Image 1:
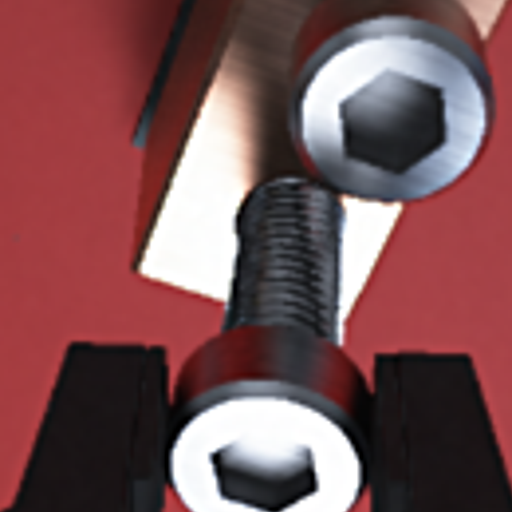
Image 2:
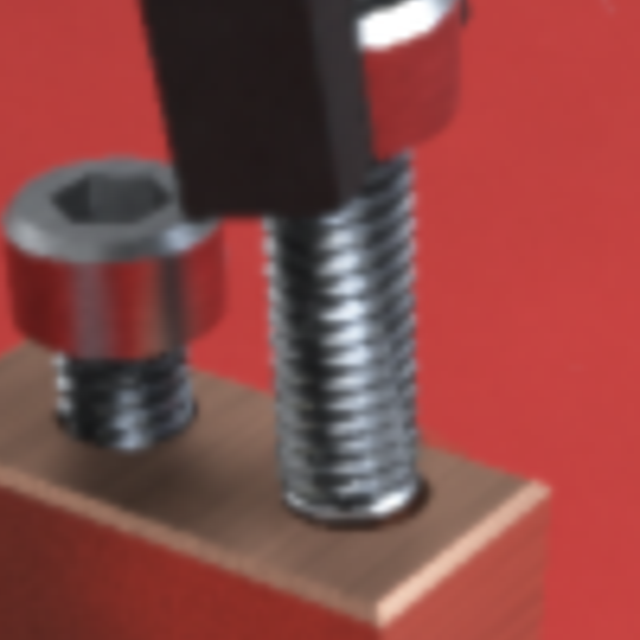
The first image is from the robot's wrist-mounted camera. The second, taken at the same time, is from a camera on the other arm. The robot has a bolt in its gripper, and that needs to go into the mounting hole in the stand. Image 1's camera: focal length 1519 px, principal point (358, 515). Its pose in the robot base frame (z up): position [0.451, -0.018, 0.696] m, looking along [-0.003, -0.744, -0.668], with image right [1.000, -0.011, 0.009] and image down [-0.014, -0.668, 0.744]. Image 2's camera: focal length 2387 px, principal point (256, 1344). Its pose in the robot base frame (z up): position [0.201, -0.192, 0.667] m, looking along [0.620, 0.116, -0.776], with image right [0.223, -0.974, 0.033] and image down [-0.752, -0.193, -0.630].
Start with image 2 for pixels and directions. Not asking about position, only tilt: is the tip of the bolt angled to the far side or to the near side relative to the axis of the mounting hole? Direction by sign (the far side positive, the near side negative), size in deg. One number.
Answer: +4
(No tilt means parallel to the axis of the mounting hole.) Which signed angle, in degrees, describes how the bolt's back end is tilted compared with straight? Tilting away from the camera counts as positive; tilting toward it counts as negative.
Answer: -4°
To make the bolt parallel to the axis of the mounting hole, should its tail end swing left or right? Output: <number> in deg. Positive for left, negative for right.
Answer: -2
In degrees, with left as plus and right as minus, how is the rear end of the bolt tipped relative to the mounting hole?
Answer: +2°
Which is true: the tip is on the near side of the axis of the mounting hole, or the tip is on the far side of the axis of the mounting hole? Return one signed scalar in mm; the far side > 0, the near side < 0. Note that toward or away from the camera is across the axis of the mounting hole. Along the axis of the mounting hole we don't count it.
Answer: +0.7
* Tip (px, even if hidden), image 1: (294, 223)
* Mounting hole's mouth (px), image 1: (291, 226)
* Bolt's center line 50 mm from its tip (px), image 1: (267, 451)
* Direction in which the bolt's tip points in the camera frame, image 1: [0.03, -0.68, 0.73]
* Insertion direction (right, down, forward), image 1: [-0.04, -0.70, 0.72]
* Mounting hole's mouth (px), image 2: (355, 492)
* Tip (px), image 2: (348, 483)
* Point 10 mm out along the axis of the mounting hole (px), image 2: (356, 407)
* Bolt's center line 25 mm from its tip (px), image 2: (340, 268)
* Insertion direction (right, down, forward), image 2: [0.03, 0.66, 0.75]
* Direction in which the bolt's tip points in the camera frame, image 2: [0.07, 0.61, 0.79]
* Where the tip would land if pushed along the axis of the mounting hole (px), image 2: (348, 489)
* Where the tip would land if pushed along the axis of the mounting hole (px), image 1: (294, 221)
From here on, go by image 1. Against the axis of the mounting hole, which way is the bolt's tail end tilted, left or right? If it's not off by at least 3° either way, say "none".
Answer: Left
